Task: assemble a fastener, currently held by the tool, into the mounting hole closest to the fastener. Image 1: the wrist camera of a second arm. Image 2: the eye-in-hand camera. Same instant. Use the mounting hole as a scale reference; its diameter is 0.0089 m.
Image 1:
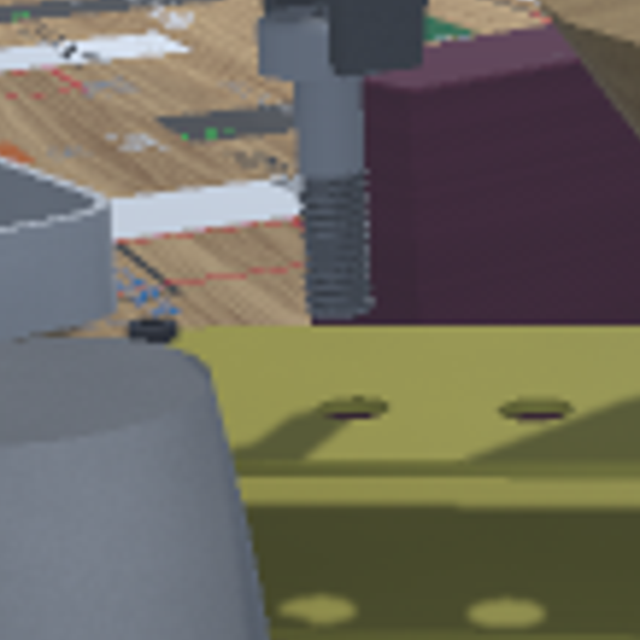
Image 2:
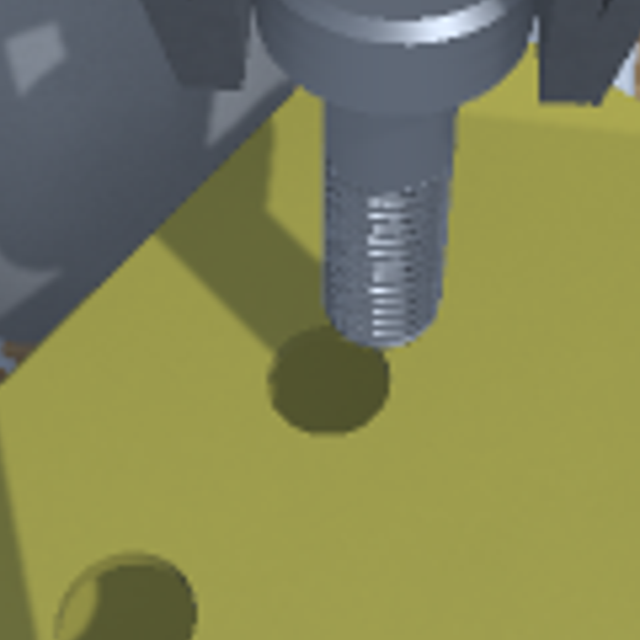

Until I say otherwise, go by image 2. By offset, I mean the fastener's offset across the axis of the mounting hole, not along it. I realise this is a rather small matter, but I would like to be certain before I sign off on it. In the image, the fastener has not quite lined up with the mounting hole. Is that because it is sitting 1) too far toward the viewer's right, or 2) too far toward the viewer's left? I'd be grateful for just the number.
1
